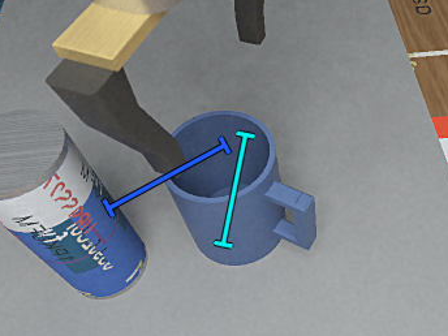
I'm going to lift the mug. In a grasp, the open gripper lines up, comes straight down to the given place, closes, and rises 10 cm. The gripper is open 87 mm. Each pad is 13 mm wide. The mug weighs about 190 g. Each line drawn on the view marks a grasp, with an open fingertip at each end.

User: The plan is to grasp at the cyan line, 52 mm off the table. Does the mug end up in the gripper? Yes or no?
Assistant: Yes
